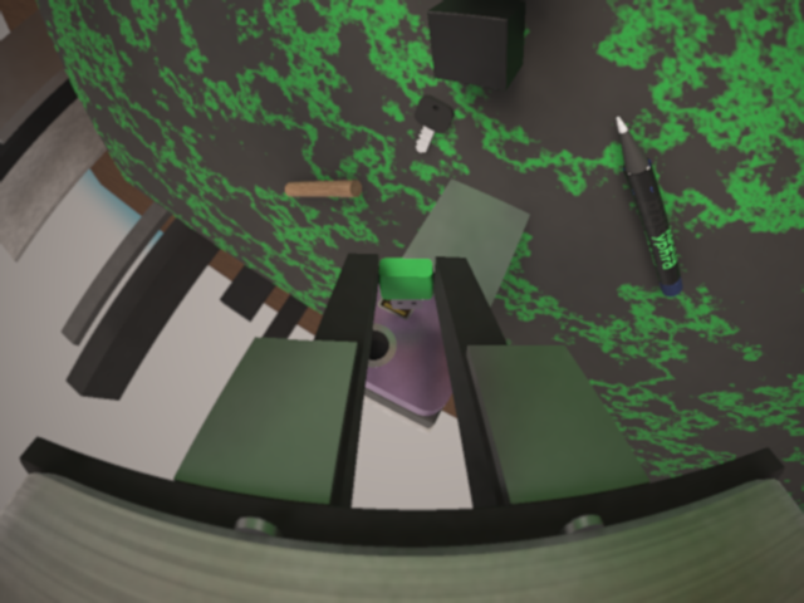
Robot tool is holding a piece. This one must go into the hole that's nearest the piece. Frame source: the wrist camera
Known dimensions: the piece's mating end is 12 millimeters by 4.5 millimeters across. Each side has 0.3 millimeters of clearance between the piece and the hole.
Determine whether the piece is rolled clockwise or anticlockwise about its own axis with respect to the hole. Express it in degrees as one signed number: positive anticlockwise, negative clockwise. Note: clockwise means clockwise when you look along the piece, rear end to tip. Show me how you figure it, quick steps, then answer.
Across its tip, its midline runs from (392, 303) to (422, 303)
Matched to the hole, that would run from (394, 297) to (421, 310)
So it's rolled about 26° anticlockwise
So: +26
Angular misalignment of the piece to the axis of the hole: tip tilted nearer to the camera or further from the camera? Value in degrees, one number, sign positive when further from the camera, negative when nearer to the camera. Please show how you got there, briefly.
Tip at (407, 303)
20 mm back along its center line: (406, 281)
If it were straight, that would be at (410, 281)
The difference has a component of 0.0 px nearer to the camera
At about 2.56 px/mm, that's 0.0 / 2.56 = 0.0 mm
Its rear end leans asin(0.0 / 20) = 0° that way
So: 0
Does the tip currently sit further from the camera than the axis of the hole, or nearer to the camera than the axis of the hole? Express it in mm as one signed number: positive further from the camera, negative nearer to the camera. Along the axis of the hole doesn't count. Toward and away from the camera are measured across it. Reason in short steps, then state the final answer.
Tip at (407, 303), hole at (395, 306)
Gap along the axis ≈ 7.2 mm
Pushed straight in, it lands at (406, 310)
Its miss has a component of 3.1 px nearer to the camera
Scale that way ≈ 2.23 px/mm
Offset = 3.1 / 2.23 = 1.4 mm
So: -1.4
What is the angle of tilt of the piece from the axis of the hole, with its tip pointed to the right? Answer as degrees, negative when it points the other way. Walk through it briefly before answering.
Tip at (407, 303)
20 mm back along its center line: (406, 281)
If it were straight, that would be at (410, 281)
The difference has a component of 3.8 px to the left
At about 2.87 px/mm, that's 3.8 / 2.87 = 1.3 mm
Its rear end leans asin(1.3 / 20) = 4° that way, so its tip points to the right
So: +4
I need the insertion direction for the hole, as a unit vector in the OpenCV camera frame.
[-0.05, 0.42, 0.90]
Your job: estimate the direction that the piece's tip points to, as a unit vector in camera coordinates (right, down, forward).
[0.02, 0.43, 0.90]
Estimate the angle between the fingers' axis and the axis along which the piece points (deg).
49
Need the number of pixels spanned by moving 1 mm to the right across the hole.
2.4
